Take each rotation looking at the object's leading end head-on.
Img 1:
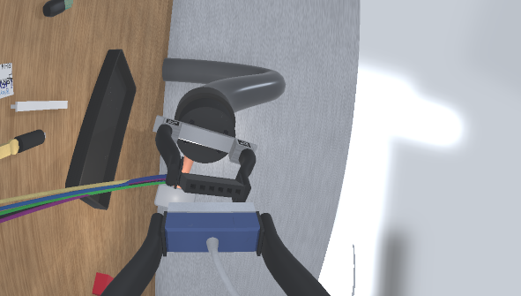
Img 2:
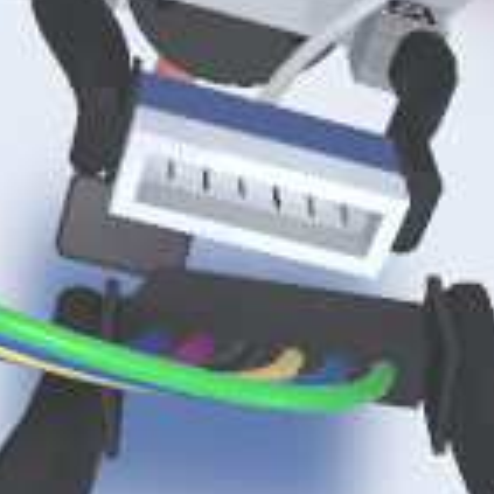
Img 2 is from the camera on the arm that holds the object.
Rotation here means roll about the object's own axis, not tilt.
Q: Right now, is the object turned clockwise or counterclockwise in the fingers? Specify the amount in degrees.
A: counterclockwise, 6.5°
